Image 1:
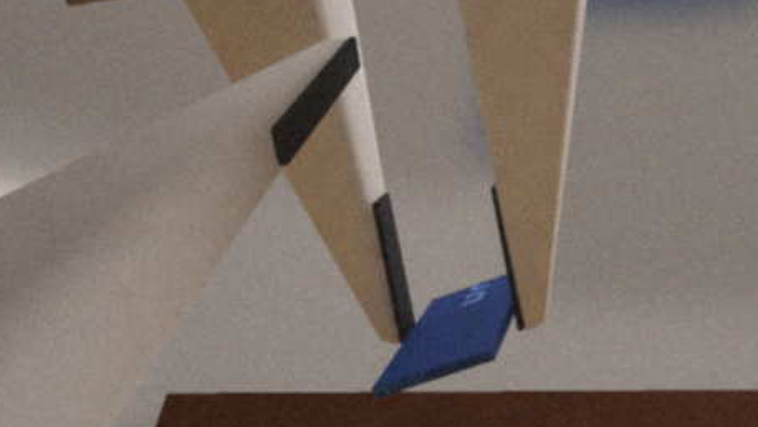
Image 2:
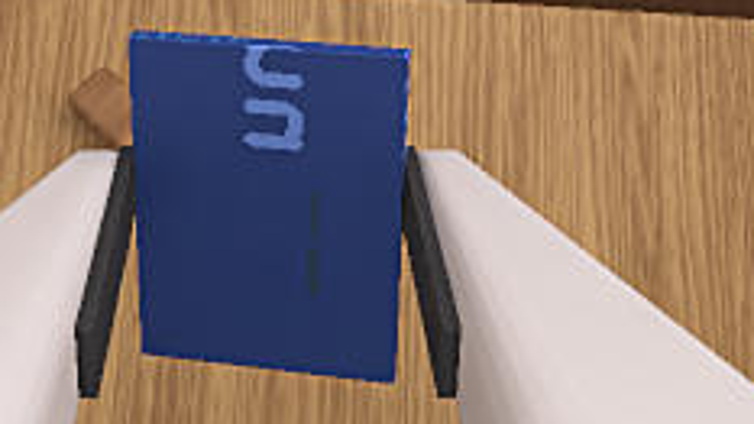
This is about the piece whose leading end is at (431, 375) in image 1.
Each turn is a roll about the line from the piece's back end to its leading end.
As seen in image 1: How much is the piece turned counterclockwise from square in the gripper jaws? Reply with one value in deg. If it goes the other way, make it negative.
12
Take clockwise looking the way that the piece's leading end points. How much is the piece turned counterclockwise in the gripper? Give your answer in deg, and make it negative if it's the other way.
-12
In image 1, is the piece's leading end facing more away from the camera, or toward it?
Toward
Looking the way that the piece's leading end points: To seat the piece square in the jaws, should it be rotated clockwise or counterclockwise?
Counterclockwise
